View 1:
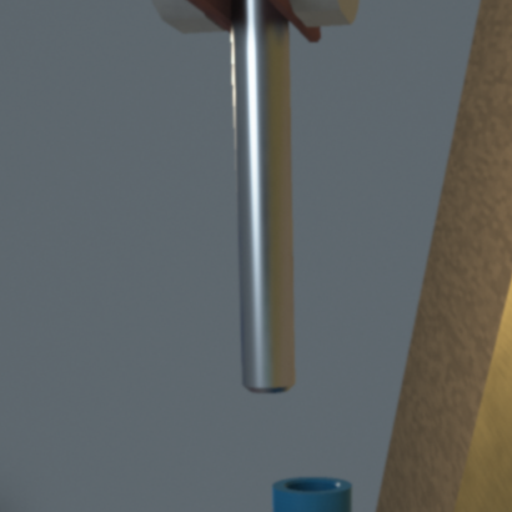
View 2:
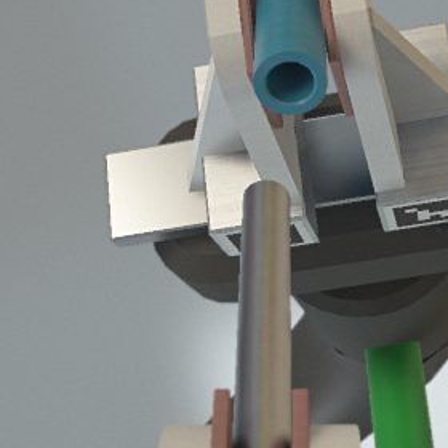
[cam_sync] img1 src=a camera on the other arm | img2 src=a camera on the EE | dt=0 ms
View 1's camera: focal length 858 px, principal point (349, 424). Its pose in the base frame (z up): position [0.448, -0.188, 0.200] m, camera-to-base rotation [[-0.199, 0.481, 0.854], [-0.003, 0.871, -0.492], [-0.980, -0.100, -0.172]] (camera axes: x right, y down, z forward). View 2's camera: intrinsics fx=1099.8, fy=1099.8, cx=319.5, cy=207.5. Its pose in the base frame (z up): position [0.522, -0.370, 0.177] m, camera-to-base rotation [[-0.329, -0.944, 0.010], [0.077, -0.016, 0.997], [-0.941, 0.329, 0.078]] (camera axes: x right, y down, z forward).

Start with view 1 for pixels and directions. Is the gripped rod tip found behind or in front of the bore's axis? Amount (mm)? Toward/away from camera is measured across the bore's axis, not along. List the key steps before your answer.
View 1: leading end at (268, 390), bore at (312, 485)
View 2: leading end at (266, 194), bore at (290, 83)
Let g be the gap along the axis, d the offset away from view 1's camera, and s the offset to the right in view 1
s ≈ -4.8 mm
In view 1 it looks 10.2 mm out along the axis: 0.98 g + 0.22 d + 0.01 s = 10.2
In view 2 it looks 13.3 mm out along the axis: 0.53 g - 0.82 d - 0.2 s = 13.3
Solving: g = 12.1 mm, d = -7.2 mm
Answer: In front, 7.2 mm
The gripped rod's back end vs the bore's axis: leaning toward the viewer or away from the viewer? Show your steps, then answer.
Leading end at (268, 390)
30 mm back along its center line: (262, 95)
If it were straight, that would be at (265, 98)
The difference has a component of 3.4 px toward the viewer
At about 2.26 px/mm, that's 3.4 / 2.26 = 1.5 mm
Its back end leans asin(1.5 / 30) = 3° that way, so its leading end points away from the viewer
Answer: Toward
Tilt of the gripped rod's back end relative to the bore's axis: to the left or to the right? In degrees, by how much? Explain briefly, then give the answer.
Leading end at (268, 390)
30 mm back along its center line: (262, 95)
If it were straight, that would be at (265, 98)
The difference has a component of 3.3 px to the left
At about 9.89 px/mm, that's 3.3 / 9.89 = 0.3 mm
Its back end leans asin(0.3 / 30) = 1° that way, so its leading end points to the right
Answer: Left, 1 degree
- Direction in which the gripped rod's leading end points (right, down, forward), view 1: [0.00, 0.98, 0.20]
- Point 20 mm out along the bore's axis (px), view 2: (291, 179)
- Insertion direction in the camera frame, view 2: [-0.02, -0.62, 0.78]
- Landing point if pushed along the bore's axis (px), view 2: (267, 137)
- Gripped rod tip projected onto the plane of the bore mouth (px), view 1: (269, 499)
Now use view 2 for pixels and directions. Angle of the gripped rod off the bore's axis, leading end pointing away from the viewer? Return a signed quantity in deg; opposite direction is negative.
-3
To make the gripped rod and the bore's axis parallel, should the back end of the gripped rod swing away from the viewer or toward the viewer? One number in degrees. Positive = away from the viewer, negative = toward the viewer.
-3
